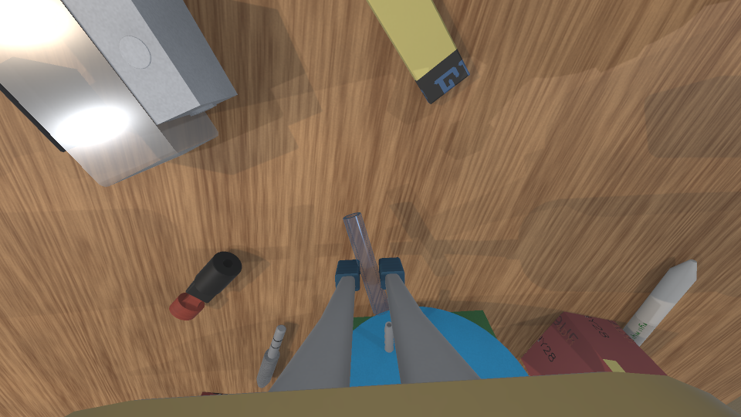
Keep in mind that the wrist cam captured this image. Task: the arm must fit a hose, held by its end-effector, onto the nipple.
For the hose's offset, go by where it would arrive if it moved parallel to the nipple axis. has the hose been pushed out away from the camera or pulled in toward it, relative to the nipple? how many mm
pulled in toward the camera, 2.2 mm
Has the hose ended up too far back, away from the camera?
No
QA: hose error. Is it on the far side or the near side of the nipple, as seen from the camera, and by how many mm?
Near side, 2.2 mm
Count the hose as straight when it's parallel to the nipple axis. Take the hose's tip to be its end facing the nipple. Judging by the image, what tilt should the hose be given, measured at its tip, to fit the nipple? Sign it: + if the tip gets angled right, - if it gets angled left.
-15°
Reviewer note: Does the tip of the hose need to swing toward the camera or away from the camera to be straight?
The tip needs to swing 16° away from the camera.
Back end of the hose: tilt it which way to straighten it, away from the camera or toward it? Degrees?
Toward the camera, 16°
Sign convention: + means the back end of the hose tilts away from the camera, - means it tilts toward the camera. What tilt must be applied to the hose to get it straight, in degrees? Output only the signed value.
-16
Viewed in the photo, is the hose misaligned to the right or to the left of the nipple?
Left
